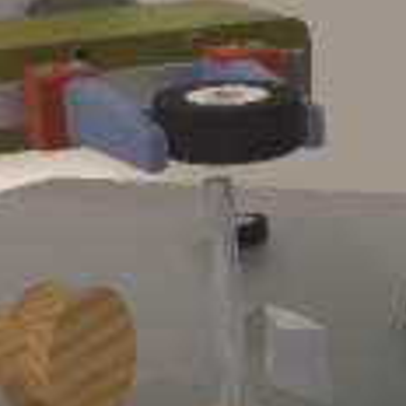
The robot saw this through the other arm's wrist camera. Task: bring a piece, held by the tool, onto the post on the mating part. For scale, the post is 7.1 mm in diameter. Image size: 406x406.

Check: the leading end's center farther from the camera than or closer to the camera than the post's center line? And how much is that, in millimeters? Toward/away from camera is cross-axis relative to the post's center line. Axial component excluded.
Unclear from this view: somewhere between 25.0 mm closer and 5.0 mm closer. A closer look or another angle would help.

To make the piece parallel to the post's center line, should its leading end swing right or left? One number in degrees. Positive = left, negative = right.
-2

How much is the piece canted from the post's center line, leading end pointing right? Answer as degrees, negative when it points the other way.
-2

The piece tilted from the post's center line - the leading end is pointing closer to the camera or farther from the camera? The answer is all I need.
farther

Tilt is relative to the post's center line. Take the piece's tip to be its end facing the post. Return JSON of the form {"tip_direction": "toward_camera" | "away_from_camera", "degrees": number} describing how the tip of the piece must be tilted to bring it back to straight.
{"tip_direction": "toward_camera", "degrees": 6}

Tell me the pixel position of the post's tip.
(217, 179)

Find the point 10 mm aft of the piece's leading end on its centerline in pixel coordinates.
(227, 103)

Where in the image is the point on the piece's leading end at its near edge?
(230, 166)

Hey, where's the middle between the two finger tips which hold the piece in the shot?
(239, 140)

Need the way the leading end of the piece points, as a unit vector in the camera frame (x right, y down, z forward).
[0.05, 0.98, 0.19]

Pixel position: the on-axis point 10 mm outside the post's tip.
(214, 138)

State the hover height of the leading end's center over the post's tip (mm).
9.3

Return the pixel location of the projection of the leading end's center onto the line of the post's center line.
(214, 141)

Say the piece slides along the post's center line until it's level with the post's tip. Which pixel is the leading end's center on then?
(232, 185)
